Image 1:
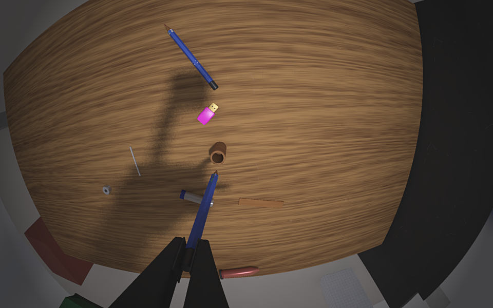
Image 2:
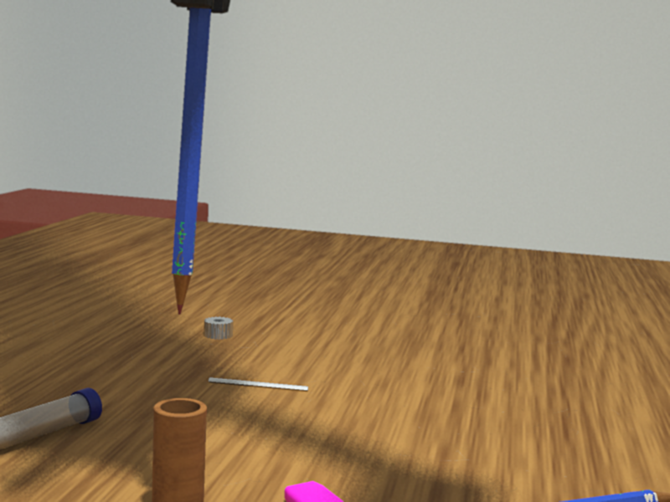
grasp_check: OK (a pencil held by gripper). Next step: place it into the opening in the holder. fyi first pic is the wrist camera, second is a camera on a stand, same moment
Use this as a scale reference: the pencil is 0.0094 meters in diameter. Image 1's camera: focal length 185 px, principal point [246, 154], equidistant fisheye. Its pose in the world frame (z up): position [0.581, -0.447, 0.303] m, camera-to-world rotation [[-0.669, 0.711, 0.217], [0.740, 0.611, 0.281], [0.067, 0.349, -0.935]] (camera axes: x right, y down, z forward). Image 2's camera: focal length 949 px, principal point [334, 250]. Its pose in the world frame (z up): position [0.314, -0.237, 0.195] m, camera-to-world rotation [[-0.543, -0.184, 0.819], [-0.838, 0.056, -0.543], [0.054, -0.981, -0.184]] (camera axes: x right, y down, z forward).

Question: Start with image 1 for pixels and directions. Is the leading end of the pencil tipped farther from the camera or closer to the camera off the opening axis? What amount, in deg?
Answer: 0 degrees
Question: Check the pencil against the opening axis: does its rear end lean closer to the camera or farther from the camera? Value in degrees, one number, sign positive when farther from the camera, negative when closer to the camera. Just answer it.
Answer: 0
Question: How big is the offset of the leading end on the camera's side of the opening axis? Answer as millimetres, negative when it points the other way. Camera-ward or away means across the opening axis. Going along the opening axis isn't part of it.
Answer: 0
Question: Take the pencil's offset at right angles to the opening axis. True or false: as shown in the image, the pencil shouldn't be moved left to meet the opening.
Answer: False
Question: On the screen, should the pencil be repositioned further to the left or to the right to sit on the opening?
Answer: It should be repositioned further to the left.
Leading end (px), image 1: [216, 170]
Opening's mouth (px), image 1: [217, 158]
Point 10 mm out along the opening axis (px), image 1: [217, 160]
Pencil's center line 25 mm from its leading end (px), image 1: [213, 179]
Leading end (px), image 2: [179, 314]
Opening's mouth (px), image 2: [180, 406]
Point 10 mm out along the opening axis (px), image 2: [180, 384]
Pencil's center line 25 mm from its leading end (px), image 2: [183, 255]
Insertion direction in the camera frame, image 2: [-0.05, 0.98, 0.18]
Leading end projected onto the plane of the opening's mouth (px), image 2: [177, 408]
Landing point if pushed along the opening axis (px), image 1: [219, 158]
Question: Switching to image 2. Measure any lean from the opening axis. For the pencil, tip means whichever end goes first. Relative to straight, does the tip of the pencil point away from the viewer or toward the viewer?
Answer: toward
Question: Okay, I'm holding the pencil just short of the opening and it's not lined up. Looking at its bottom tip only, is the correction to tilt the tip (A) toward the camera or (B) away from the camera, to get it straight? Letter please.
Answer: B
